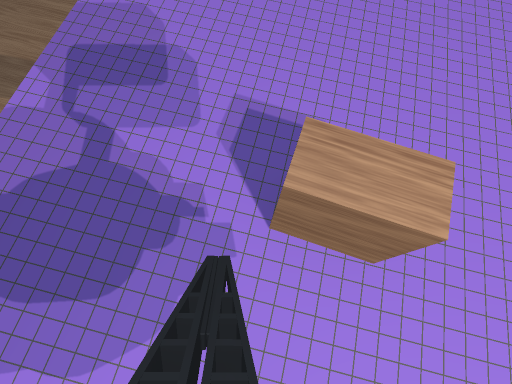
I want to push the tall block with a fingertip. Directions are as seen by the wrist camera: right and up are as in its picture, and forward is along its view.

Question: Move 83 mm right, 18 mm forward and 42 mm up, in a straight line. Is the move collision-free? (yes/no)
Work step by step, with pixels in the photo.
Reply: Path of the gripper's tip: (218, 262) to (406, 160)
Height above the table: 44 mm to 45 mm
After 37 mm, a finger hits the tall block at (310, 211).
Answer: no

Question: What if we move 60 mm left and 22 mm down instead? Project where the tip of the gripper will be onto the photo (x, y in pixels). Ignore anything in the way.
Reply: (65, 319)

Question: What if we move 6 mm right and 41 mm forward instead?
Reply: (239, 243)

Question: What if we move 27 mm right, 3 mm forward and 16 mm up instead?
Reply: (286, 221)

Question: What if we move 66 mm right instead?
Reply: (387, 262)
